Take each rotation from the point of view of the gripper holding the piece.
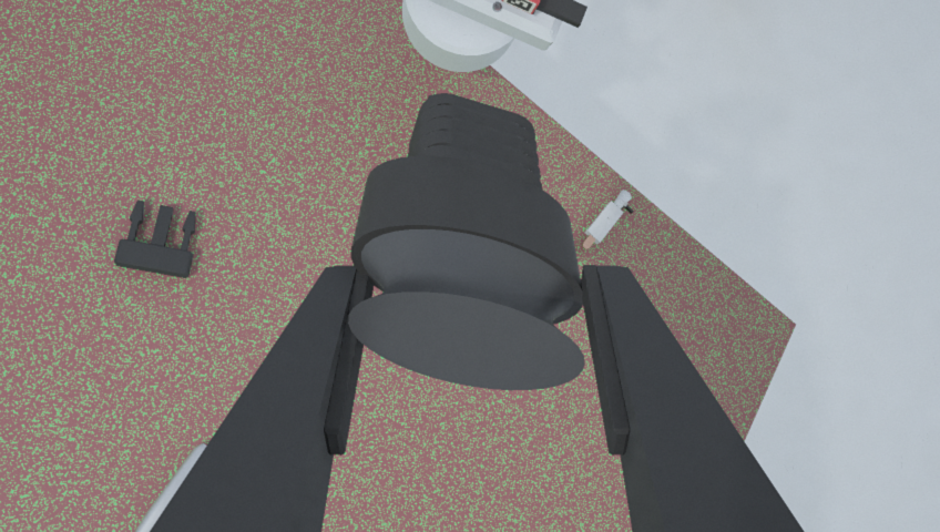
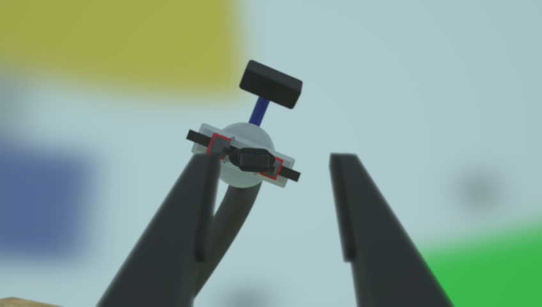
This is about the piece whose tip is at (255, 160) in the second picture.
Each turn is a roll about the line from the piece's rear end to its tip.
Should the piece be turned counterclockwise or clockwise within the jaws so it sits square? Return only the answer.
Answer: counterclockwise
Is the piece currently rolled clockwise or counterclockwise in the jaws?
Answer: clockwise
